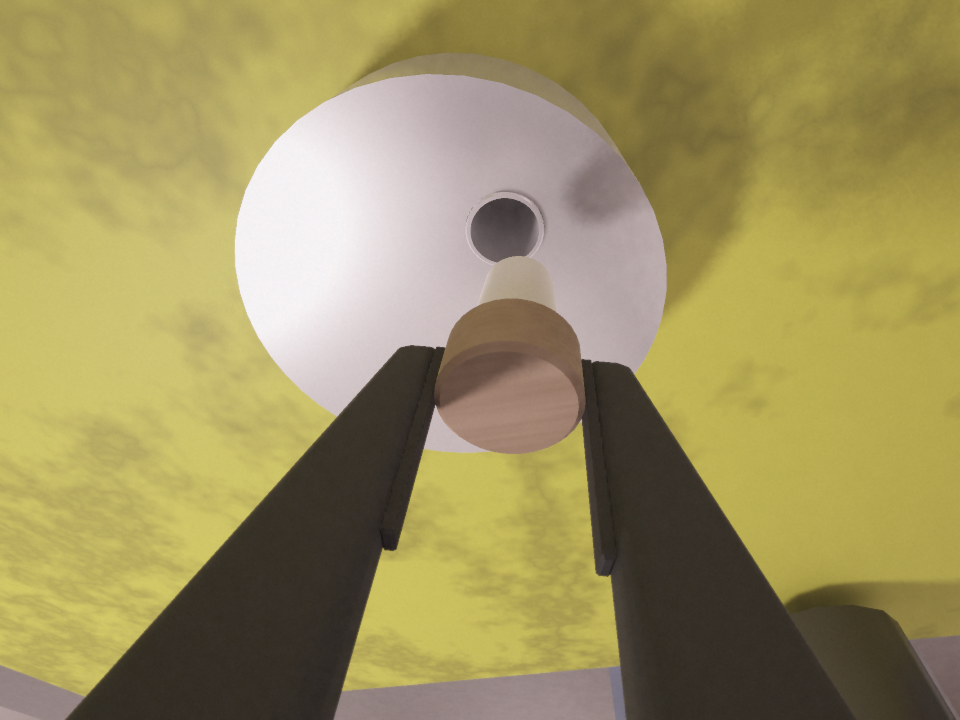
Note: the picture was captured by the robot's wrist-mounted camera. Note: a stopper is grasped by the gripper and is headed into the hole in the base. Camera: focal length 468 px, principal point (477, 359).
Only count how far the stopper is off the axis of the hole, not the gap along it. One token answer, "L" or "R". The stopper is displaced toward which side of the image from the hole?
R
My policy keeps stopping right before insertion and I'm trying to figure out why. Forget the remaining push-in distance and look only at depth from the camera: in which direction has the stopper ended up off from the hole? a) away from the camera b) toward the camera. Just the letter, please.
a
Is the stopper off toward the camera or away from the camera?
away from the camera
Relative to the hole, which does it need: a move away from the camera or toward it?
toward
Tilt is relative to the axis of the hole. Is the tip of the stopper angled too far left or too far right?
Too far right
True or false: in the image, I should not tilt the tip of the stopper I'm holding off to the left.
False
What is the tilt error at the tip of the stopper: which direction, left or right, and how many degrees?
Right, 3°
